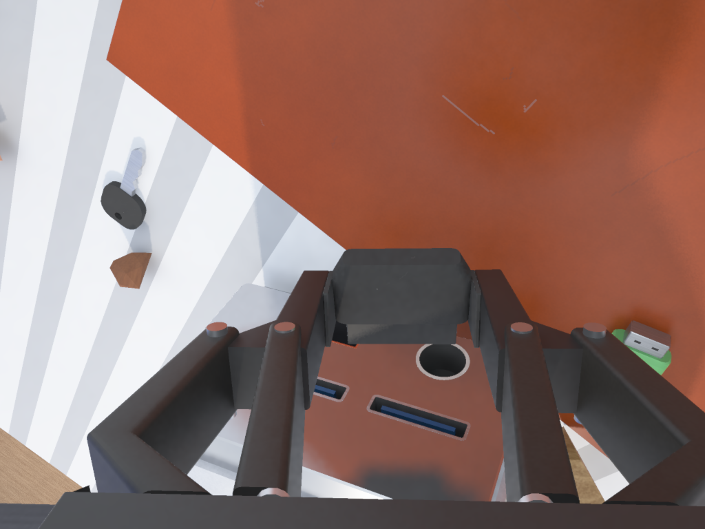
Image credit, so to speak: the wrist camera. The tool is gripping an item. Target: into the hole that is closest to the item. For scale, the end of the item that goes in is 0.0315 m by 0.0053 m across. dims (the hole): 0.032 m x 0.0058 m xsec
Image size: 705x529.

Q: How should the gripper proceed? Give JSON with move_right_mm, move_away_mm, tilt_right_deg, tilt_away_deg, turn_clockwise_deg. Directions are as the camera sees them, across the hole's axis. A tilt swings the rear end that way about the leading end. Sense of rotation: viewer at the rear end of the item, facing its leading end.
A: {"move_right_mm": 5.1, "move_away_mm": -1.5, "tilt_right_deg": 0, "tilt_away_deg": 0, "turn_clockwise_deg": 20}
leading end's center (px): x=401, y=338
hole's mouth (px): x=417, y=416
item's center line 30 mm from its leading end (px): x=401, y=257
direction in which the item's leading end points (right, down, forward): [0.05, 0.79, 0.61]
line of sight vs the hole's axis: 39 deg

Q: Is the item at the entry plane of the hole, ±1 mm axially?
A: no
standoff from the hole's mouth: 34.1 mm
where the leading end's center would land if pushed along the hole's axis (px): x=402, y=412
